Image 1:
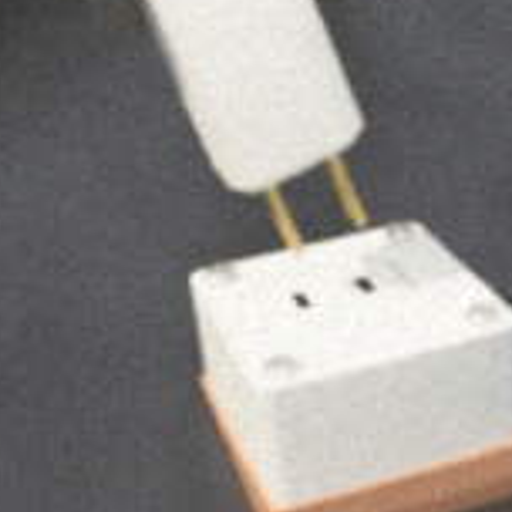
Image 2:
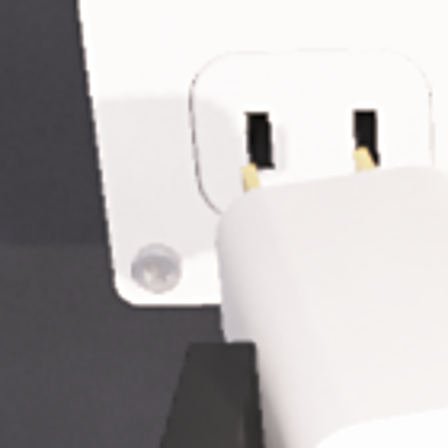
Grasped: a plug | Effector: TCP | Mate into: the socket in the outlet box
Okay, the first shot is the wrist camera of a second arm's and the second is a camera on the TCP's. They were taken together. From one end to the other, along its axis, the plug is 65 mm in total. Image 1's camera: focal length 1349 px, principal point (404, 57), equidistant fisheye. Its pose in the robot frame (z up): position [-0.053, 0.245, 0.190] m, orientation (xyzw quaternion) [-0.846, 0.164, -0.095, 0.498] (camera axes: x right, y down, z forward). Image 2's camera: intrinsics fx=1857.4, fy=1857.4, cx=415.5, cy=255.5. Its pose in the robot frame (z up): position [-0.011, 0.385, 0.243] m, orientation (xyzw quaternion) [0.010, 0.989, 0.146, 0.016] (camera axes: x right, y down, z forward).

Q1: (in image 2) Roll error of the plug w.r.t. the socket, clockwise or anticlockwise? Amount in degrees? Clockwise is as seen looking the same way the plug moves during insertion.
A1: 0°
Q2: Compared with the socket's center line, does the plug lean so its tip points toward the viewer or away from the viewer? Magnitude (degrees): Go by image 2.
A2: 3° away
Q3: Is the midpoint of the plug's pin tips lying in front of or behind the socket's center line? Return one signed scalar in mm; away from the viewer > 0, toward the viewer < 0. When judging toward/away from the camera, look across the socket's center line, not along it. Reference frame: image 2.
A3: -1
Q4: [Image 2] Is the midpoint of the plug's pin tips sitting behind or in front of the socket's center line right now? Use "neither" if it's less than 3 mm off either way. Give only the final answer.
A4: neither
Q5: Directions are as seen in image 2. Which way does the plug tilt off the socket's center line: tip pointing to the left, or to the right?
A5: left
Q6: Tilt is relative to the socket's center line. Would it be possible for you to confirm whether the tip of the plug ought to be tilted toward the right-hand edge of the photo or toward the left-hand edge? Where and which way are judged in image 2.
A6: It ought to be tilted toward the right-hand edge.
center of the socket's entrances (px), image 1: (333, 292)
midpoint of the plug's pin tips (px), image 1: (328, 236)
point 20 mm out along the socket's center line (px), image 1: (321, 196)
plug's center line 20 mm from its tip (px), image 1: (287, 144)
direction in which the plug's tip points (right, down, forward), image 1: [0.34, 0.87, 0.36]
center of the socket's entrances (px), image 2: (312, 139)
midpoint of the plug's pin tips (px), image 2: (304, 180)
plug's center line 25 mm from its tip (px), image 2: (353, 290)
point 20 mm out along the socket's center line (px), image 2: (299, 220)
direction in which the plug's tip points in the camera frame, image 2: [-0.25, -0.48, 0.84]
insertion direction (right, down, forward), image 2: [0.02, -0.50, 0.87]
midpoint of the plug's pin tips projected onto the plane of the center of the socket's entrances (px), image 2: (312, 132)
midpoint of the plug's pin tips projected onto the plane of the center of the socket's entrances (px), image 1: (335, 294)
